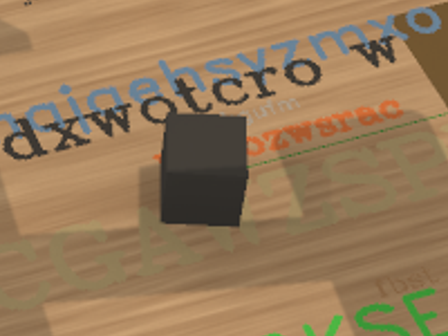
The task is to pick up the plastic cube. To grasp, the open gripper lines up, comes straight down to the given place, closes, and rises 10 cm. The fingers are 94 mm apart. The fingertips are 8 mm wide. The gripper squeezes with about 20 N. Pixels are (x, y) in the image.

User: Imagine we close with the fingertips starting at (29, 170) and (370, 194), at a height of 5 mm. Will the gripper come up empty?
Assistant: No
